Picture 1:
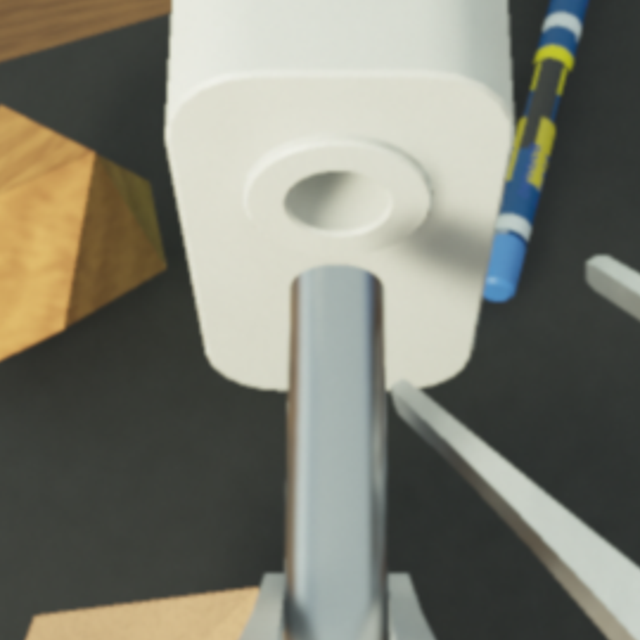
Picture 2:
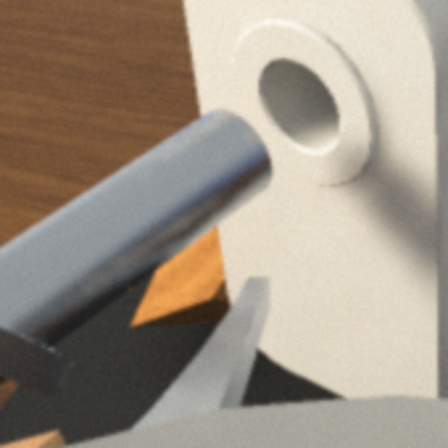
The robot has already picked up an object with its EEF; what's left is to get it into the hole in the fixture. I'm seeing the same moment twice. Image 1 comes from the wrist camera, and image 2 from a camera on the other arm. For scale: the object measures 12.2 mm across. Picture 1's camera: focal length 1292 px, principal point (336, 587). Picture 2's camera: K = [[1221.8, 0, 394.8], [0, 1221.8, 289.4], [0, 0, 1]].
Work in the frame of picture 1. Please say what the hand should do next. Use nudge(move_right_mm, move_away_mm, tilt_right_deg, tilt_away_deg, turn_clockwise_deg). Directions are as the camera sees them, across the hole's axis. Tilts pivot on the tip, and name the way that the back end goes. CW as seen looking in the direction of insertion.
nudge(0.1, -0.3, 0, 0, 0)
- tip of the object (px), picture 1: (336, 290)
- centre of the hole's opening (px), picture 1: (337, 204)
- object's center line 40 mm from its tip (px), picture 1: (336, 586)
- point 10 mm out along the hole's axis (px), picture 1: (337, 271)
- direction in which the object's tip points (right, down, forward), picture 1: [0.00, -0.94, 0.33]
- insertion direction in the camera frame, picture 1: [0.00, -0.94, 0.33]
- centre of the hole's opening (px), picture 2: (298, 107)
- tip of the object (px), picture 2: (235, 152)
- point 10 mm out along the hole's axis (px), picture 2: (250, 141)
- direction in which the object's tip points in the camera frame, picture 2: [0.58, -0.53, 0.62]
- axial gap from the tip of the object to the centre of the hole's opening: 12.7 mm
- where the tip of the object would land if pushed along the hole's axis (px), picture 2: (298, 109)
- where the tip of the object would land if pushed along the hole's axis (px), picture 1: (336, 206)
